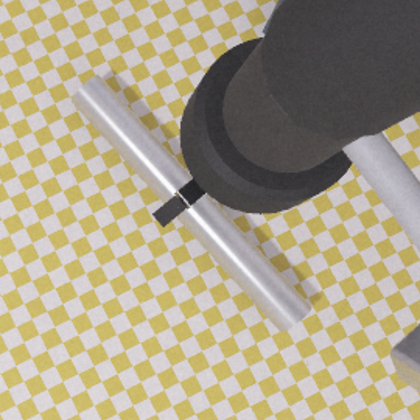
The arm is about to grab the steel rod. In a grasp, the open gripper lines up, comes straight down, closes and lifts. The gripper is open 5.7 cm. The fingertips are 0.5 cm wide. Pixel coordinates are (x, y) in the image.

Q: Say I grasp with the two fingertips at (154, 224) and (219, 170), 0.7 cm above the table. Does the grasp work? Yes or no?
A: Yes
